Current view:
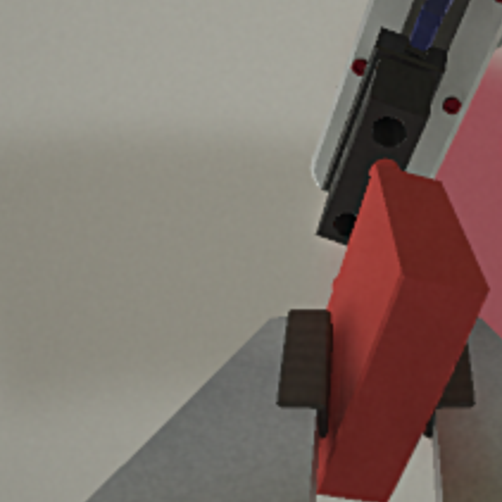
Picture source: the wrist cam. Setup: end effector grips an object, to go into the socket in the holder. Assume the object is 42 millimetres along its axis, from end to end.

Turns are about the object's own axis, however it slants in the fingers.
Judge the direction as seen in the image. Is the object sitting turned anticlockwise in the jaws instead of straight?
no
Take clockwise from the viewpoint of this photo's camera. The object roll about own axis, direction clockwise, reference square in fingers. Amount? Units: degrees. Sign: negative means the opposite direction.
18
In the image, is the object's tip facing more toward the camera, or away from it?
away
